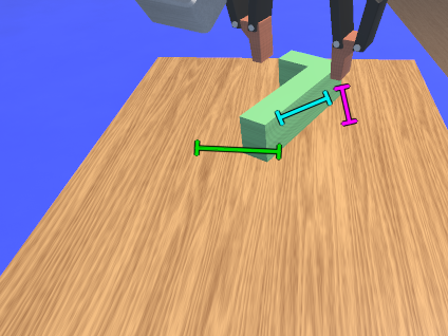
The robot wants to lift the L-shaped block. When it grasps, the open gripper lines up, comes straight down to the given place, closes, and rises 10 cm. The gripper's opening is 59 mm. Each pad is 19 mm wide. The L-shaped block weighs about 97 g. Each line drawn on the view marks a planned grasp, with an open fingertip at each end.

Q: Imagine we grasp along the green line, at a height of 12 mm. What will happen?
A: It slips out as the fingers close.
